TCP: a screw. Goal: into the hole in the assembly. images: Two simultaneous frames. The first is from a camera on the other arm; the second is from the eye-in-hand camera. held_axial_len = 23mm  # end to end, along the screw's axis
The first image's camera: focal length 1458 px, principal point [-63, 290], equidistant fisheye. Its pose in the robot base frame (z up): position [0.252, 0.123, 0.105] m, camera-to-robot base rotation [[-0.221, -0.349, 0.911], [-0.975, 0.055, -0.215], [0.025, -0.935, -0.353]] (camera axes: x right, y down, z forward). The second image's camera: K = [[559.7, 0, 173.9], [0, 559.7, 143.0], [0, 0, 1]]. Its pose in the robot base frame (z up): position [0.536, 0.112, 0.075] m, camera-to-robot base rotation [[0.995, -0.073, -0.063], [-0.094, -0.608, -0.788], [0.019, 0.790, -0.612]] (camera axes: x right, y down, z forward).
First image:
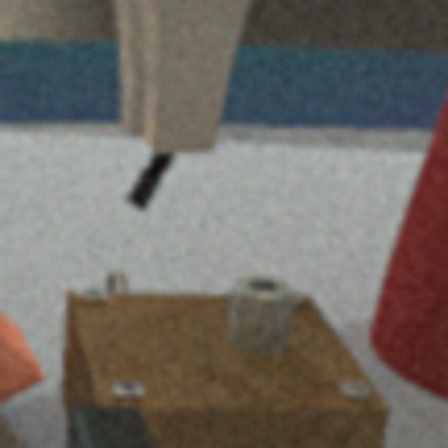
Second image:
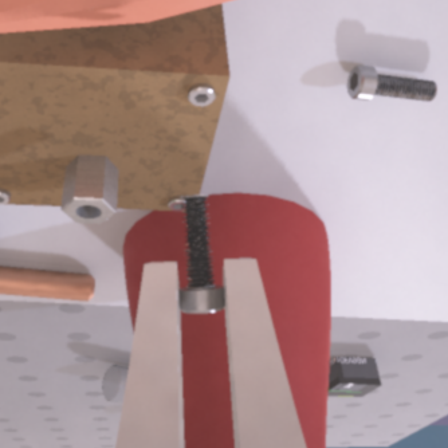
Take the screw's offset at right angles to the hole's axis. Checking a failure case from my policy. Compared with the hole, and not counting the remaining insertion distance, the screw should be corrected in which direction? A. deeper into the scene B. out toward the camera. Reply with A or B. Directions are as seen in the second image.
A
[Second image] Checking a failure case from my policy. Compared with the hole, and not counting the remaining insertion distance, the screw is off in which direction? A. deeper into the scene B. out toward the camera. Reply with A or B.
B
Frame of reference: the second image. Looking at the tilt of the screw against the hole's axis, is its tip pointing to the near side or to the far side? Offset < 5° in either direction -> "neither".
Near side
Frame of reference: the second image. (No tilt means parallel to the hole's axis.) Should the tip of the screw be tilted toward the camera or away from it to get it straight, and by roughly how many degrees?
Away from the camera, 29°
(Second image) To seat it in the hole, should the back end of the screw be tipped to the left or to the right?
left
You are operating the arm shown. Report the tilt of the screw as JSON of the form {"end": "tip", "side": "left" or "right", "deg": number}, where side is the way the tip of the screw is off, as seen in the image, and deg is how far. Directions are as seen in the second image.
{"end": "tip", "side": "left", "deg": 5}
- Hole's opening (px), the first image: [263, 285]
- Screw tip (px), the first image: [134, 205]
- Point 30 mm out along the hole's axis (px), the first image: [277, 143]
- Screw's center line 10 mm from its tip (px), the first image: [158, 166]
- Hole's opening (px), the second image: [88, 212]
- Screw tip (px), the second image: [194, 195]
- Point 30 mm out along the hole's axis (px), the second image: [78, 333]
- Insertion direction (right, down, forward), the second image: [-0.02, -0.79, 0.61]
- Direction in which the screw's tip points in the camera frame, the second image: [-0.07, -0.99, 0.14]
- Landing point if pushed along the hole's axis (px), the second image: [192, 158]
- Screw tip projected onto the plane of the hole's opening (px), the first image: [131, 247]
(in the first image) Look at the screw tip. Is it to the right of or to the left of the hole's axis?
Left
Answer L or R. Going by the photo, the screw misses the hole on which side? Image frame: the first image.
L
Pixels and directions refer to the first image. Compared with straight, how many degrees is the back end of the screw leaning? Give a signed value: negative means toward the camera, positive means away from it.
+13°
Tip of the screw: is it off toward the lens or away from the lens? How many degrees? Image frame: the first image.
Toward the lens, 13°
